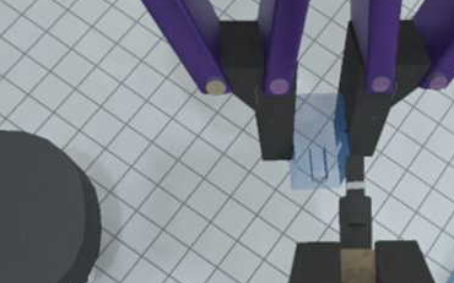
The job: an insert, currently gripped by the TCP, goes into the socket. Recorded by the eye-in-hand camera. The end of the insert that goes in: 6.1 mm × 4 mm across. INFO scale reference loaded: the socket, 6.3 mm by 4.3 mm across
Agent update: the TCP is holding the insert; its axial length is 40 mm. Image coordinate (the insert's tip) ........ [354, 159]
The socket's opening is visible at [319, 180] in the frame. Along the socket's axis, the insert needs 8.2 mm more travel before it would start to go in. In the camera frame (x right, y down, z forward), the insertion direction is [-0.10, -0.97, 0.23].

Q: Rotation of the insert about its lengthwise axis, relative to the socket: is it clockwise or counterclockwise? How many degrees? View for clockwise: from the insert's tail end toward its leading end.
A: Counterclockwise, 7.6 deg
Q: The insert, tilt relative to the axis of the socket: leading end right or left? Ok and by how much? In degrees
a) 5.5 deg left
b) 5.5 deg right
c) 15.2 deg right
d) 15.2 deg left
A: b
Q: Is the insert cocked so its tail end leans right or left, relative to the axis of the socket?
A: Left
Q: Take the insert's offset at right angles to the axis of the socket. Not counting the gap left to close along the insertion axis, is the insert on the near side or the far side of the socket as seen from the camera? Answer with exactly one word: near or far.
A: near
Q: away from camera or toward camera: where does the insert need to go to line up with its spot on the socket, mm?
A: away from camera, 35.9 mm
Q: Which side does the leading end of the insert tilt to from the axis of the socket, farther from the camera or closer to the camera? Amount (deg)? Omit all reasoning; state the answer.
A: Farther, 2.0 deg
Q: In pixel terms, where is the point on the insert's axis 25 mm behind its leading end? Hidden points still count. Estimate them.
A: [356, 269]
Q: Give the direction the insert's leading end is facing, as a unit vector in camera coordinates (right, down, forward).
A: [0.00, -0.97, 0.26]
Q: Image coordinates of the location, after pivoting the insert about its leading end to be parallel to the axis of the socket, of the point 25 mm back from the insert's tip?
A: [367, 269]
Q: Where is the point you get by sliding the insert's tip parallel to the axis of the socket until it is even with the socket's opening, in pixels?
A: [350, 126]
